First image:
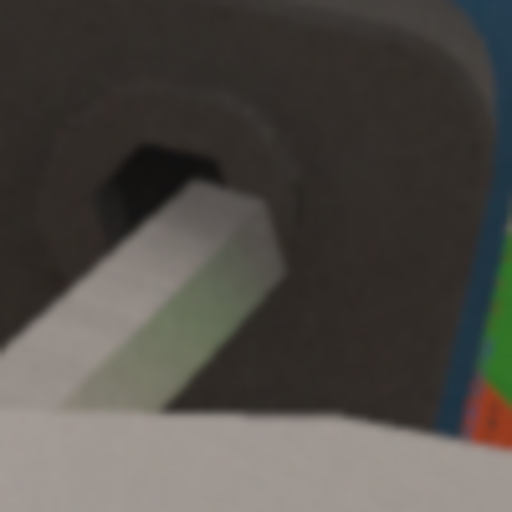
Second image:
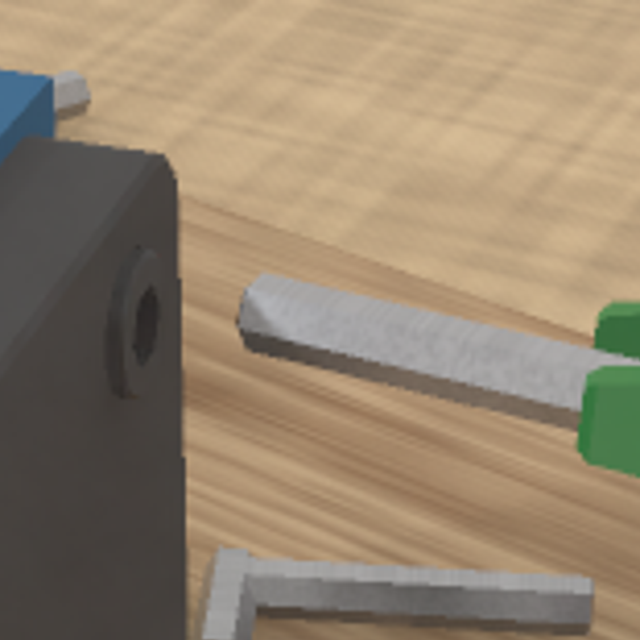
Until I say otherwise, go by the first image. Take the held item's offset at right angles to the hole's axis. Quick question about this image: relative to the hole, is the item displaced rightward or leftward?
It's displaced rightward.
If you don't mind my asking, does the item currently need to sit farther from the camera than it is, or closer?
farther
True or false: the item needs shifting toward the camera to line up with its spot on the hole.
False
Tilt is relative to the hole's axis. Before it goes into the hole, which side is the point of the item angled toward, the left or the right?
It's angled toward the right.
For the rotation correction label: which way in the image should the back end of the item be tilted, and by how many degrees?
Right, 10°
